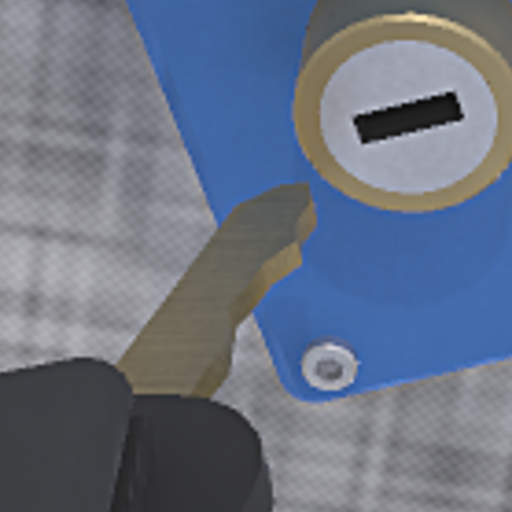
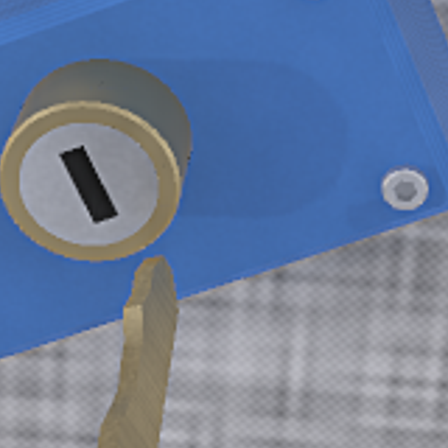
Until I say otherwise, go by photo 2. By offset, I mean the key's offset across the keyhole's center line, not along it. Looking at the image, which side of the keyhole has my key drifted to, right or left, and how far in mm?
Right, 9 mm
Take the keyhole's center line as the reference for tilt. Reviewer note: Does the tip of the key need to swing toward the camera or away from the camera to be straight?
The tip needs to swing 16° away from the camera.
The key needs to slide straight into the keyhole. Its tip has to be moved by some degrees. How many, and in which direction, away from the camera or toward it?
16 degrees, away from the camera.
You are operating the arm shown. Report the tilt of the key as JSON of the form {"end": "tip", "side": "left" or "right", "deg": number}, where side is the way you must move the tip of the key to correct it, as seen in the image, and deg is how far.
{"end": "tip", "side": "right", "deg": 4}
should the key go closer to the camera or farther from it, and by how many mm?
closer to the camera, 6 mm
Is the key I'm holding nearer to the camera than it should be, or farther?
It's farther than it should be.
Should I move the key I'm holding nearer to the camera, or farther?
I should move it nearer.
